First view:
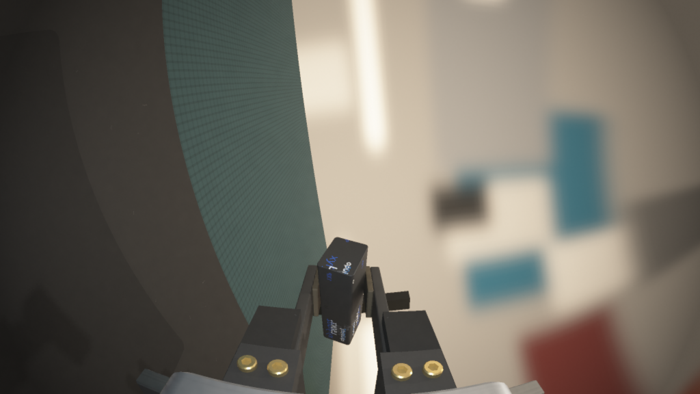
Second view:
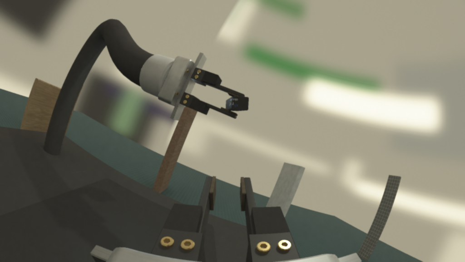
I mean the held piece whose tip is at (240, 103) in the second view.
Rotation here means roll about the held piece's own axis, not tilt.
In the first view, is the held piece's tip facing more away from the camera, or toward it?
Away
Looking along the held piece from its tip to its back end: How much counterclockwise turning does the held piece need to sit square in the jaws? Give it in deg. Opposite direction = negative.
-21
